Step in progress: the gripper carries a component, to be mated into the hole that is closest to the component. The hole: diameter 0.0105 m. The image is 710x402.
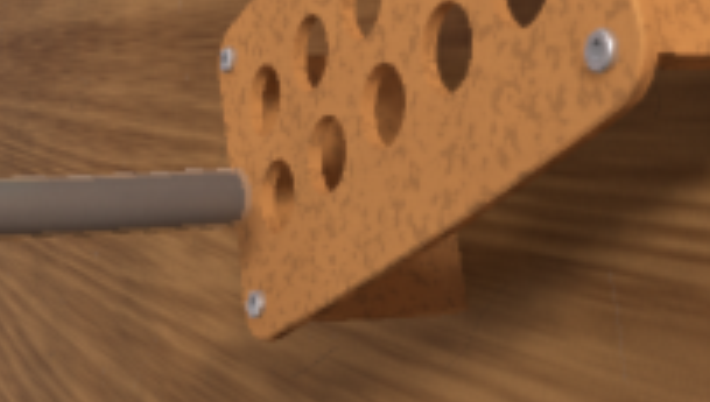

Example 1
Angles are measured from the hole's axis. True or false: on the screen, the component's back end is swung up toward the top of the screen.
False

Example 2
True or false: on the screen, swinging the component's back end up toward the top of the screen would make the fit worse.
False

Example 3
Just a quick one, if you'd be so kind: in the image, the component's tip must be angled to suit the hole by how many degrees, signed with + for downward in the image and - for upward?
+4.4°

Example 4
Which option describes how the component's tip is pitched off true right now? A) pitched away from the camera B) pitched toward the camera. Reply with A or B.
B

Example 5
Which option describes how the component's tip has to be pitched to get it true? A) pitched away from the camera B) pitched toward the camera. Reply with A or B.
A

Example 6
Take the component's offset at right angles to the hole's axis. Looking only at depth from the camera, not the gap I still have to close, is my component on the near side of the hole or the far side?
It's on the near side.

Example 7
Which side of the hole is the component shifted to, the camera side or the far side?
The camera side, 3.9 mm.
